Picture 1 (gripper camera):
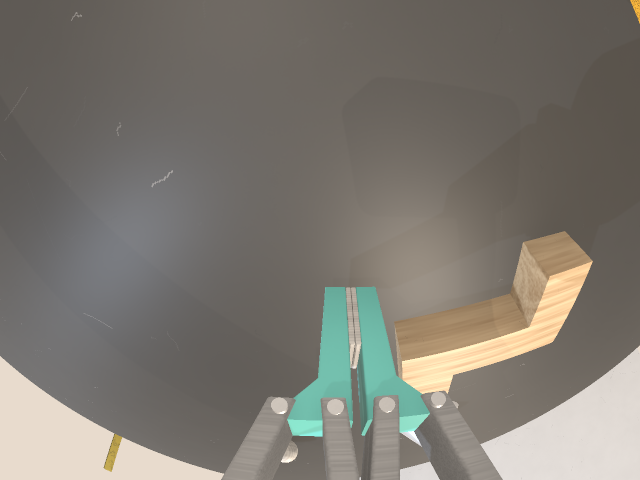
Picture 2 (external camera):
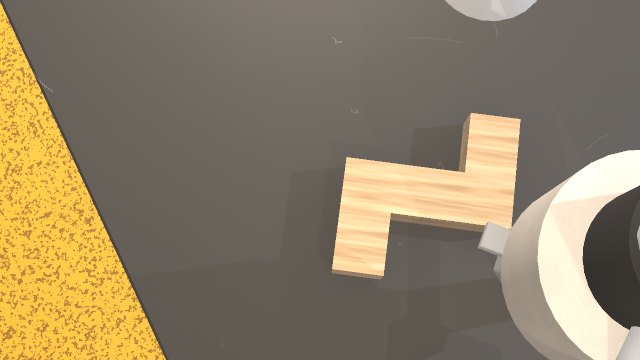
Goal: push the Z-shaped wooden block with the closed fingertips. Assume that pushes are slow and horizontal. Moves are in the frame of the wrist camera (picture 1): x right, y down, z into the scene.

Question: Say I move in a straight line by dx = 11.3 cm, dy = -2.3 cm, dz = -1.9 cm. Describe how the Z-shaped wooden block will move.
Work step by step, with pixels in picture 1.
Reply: The push goes from [349, 301] to [579, 244].
In picture 1, it goes mostly right.
The center of mass is at [483, 335].
The push's line passes above the center of mass.
Pushing right, above the center of mass, turns it clockwise.
Answer: It slides, and turns clockwise by about 30° (seen from above).
